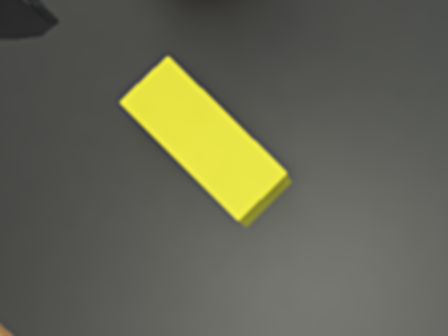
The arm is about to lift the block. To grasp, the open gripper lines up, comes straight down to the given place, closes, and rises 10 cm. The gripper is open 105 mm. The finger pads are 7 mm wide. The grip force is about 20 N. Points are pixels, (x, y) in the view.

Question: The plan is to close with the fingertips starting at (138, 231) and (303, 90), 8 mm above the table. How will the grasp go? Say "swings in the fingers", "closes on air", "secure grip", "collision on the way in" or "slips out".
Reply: secure grip
